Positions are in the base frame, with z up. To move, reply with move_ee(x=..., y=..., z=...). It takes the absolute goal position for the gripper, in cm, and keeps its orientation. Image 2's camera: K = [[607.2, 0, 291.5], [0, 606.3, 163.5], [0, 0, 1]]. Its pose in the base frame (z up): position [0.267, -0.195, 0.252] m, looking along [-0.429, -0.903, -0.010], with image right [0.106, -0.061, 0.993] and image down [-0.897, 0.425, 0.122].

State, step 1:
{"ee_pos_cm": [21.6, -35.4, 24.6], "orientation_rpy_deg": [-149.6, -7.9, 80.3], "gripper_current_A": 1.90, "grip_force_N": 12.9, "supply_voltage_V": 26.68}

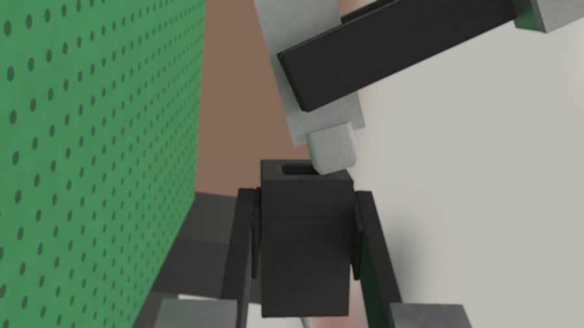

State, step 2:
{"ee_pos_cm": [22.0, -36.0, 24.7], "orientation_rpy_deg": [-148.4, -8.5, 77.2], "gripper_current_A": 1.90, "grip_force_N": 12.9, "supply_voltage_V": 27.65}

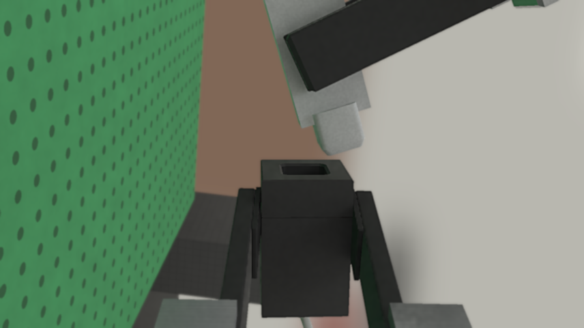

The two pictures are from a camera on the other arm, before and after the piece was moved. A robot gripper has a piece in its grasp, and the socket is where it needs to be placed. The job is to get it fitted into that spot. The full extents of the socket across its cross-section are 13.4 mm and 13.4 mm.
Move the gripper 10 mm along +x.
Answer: move_ee(x=23.0, y=-36.0, z=24.7)

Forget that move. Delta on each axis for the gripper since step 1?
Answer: [0.4, -0.6, 0.1]
